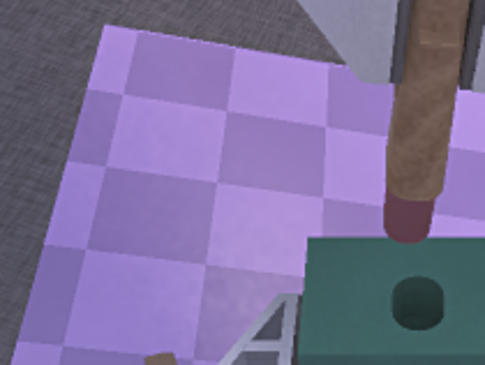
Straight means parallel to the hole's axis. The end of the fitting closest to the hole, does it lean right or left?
It leans left.

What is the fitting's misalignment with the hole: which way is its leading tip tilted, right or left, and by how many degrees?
Left, 6 degrees

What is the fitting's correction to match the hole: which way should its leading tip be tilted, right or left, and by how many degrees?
Right, 6 degrees

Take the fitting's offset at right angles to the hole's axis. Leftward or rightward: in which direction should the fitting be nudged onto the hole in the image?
Rightward

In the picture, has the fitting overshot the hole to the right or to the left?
It has overshot to the left.

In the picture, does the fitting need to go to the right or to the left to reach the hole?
It needs to go to the right.

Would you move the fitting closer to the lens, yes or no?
Yes
